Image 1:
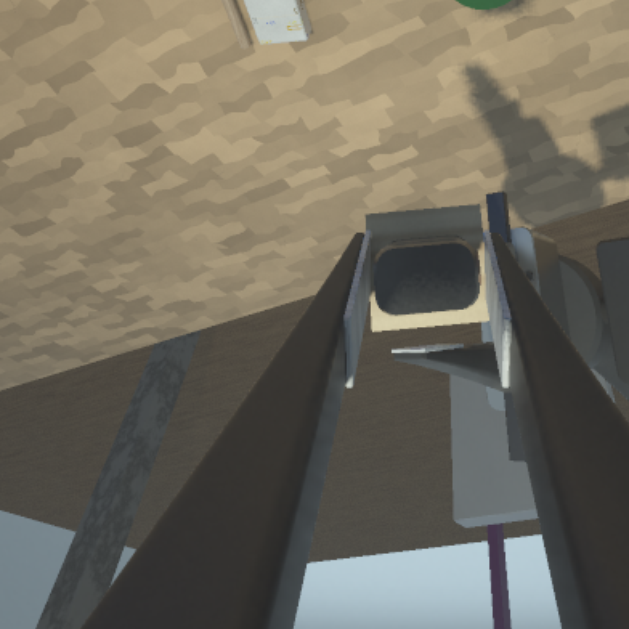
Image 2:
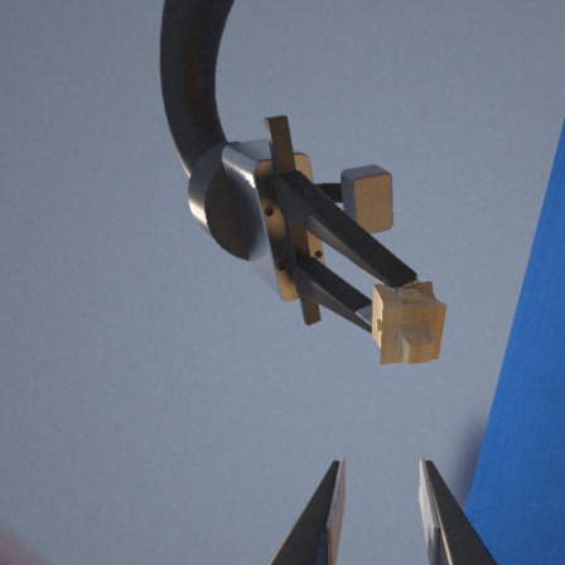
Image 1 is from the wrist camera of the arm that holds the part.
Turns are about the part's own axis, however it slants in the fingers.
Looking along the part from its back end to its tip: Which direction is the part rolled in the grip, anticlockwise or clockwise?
Anticlockwise

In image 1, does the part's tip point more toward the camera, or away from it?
Away

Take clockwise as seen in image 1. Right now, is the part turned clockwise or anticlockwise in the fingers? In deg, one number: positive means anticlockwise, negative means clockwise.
5

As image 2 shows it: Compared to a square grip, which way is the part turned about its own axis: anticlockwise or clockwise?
Clockwise

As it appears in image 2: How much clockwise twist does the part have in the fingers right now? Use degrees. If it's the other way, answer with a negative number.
5
